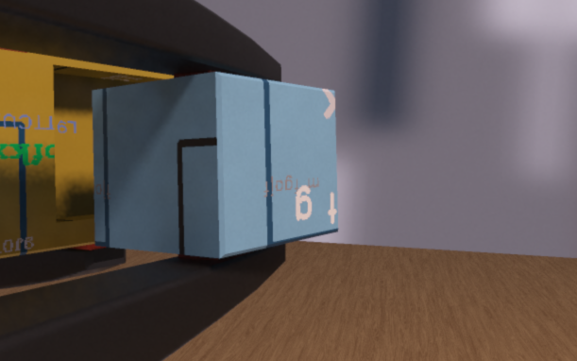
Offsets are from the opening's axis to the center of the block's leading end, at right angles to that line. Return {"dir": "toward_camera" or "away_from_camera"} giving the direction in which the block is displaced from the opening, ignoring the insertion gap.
{"dir": "away_from_camera"}
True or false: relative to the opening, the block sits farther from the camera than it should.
True
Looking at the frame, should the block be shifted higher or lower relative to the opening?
Higher
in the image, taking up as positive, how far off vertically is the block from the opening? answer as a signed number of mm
-6.8 mm
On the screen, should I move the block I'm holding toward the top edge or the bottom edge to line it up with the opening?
top
